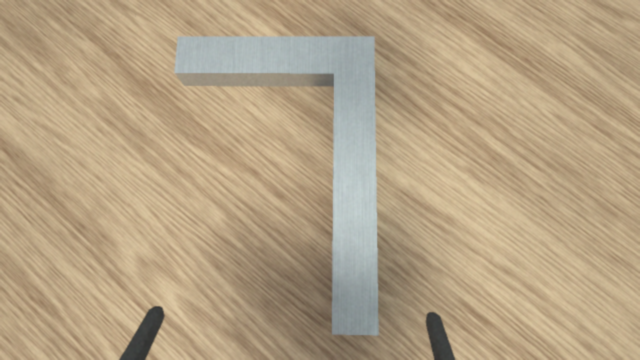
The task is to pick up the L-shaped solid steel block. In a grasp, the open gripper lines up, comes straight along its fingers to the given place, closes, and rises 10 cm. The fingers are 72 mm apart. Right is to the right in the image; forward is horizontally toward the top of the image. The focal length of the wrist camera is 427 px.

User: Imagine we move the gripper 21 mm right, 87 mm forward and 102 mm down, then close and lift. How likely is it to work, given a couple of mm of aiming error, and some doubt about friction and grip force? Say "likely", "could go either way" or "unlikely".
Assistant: could go either way
